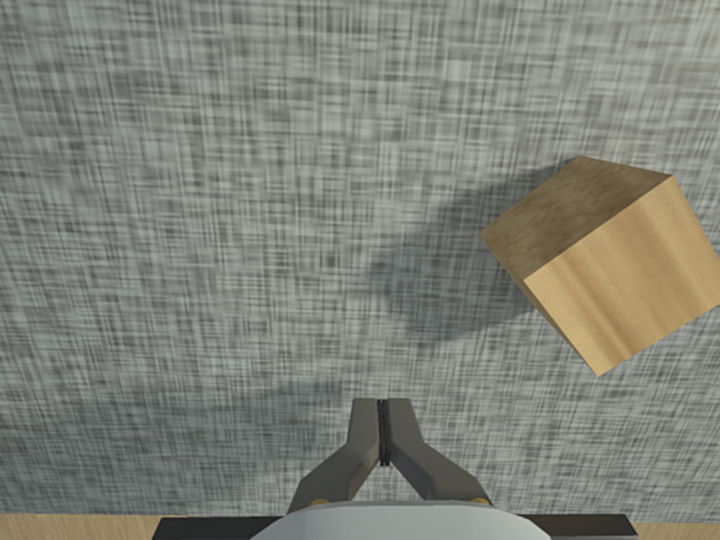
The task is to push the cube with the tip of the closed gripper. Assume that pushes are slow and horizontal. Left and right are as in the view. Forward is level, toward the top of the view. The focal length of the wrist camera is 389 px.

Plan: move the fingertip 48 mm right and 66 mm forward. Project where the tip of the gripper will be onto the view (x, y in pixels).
(549, 229)

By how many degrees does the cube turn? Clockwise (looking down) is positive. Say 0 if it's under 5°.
39

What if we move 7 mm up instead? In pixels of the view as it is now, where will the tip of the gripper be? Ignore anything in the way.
(382, 423)

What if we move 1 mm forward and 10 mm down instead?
(379, 387)
